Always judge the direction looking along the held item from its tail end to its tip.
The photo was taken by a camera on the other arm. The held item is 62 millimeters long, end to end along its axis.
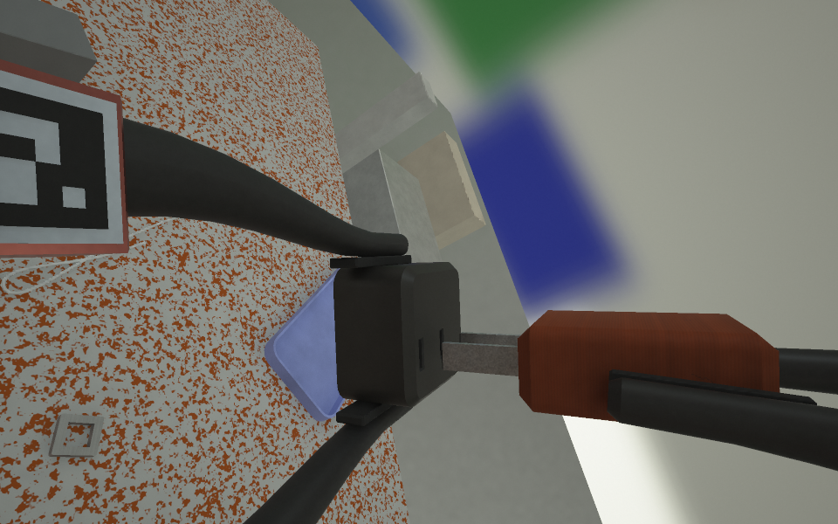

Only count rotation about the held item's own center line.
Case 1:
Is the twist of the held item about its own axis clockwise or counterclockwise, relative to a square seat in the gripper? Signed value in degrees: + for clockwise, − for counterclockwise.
0
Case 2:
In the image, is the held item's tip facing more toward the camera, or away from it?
Away
